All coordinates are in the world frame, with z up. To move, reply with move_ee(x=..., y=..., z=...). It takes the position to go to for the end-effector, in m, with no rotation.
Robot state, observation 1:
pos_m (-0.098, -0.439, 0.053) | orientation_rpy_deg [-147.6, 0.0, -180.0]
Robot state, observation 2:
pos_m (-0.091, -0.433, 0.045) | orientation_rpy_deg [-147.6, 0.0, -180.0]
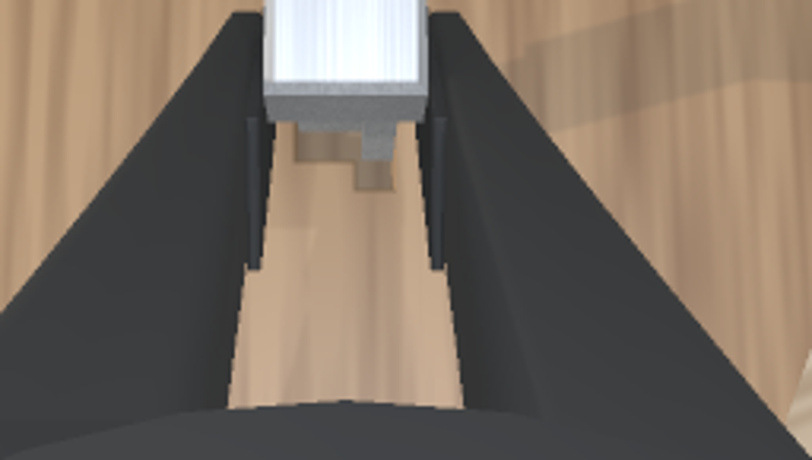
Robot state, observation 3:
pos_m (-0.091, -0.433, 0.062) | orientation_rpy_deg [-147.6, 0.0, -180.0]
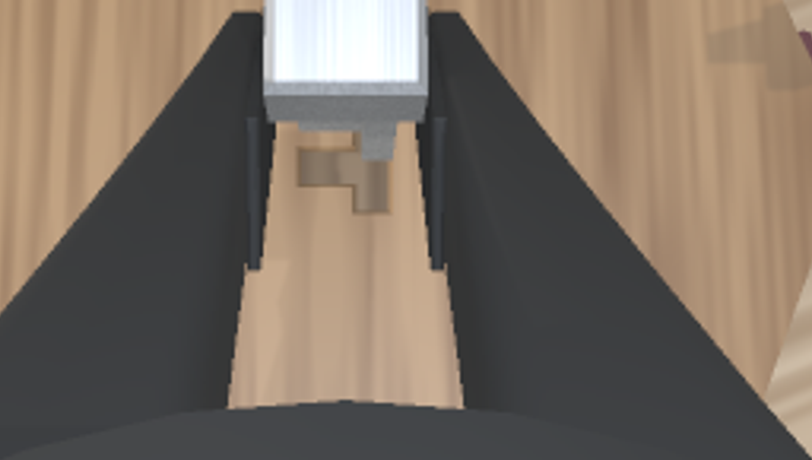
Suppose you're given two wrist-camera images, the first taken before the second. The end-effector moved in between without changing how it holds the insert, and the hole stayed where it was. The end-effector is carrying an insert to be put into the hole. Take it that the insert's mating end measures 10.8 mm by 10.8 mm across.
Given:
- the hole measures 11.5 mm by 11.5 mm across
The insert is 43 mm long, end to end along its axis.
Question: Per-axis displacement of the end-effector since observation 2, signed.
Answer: (0.000, 0.000, 0.017)

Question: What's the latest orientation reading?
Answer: [-147.6, 0.0, -180.0]
